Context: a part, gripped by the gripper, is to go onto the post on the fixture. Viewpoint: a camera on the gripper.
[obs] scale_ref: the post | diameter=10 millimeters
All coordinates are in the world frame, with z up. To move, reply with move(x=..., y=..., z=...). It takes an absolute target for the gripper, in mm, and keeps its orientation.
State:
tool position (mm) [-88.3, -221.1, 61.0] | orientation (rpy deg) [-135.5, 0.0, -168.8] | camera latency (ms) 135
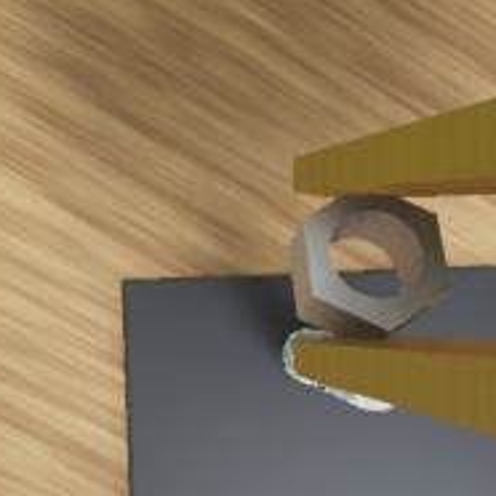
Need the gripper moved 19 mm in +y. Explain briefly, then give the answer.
Now at [-88.3, -221.1, 61.0]
Move by [0.0, 19.0, 0.0]
x: -88.3 + 0.0 = -88.3
y: -221.1 + 19.0 = -202.1
z: 61.0 + 0.0 = 61.0
=> move(x=-88.3, y=-202.1, z=61.0)
